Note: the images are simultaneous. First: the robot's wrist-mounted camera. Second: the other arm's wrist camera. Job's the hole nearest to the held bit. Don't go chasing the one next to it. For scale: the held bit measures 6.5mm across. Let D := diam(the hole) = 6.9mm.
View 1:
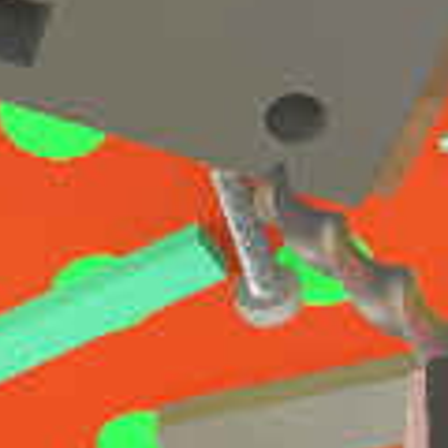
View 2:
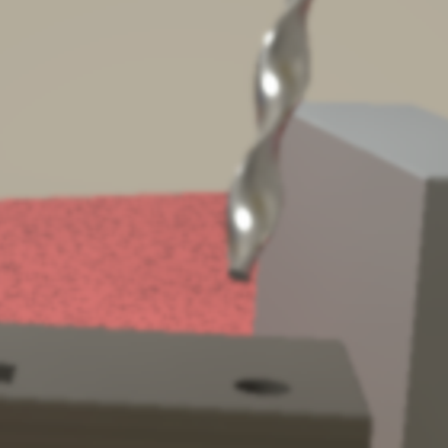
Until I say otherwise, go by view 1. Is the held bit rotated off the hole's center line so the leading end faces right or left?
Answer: Left
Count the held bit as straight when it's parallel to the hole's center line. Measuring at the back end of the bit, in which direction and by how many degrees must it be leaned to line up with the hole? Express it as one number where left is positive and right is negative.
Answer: +20°
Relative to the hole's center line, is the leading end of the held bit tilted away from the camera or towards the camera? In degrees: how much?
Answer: Away, 18 deg
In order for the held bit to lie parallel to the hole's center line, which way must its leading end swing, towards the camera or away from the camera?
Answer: Towards
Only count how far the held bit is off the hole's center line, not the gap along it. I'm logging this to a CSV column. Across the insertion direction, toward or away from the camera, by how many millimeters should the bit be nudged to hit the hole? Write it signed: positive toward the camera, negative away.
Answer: -1.0
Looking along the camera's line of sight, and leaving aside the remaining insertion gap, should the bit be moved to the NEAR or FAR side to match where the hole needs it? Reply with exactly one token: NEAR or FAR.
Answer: FAR
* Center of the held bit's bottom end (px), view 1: (270, 190)
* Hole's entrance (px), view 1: (296, 119)
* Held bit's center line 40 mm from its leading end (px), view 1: (429, 328)
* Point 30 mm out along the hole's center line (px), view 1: (316, 299)
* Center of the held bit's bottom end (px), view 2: (238, 276)
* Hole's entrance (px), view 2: (262, 386)
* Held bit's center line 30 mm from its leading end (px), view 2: (291, 34)
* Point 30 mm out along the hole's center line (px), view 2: (280, 133)
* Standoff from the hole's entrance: 13.3 mm
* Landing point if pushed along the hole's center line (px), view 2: (231, 387)
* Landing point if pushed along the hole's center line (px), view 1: (263, 115)
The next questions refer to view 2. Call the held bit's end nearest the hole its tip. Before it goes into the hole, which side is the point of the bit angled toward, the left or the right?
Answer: It's angled toward the left.
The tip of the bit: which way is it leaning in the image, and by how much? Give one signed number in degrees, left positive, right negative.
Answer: 8°
